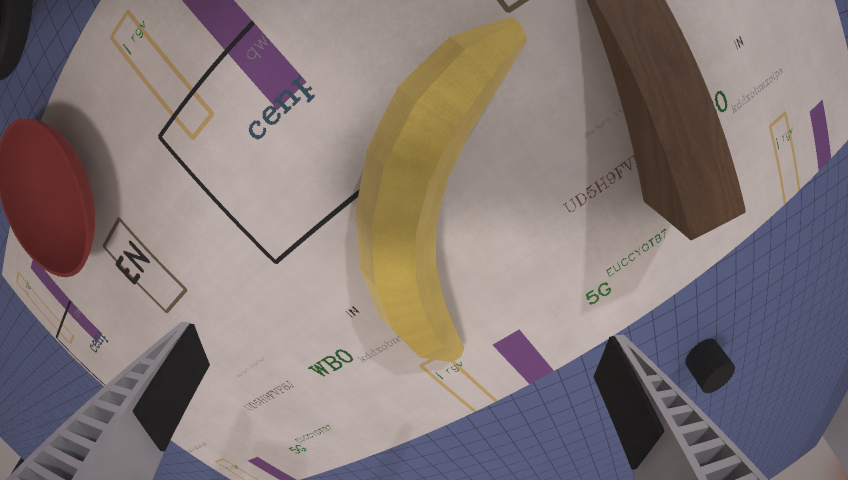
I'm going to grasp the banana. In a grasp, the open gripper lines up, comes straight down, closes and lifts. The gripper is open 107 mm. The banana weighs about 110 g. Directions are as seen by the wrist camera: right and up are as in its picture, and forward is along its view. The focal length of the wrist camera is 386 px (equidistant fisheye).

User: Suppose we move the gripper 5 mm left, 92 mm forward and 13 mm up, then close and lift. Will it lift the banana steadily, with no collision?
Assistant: Yes.

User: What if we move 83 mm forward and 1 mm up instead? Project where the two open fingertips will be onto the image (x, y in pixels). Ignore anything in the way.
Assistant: [295, 297] and [524, 303]

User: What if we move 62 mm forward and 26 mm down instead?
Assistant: [284, 367] and [533, 373]
